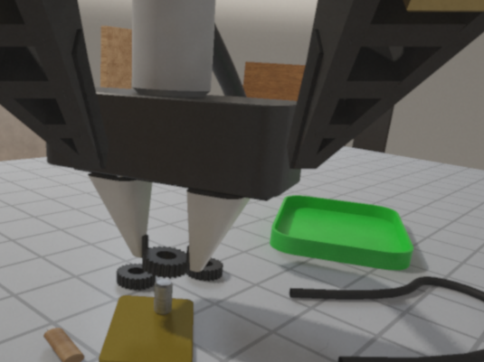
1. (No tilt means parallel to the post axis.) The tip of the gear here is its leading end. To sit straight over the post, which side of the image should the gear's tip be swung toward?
Right
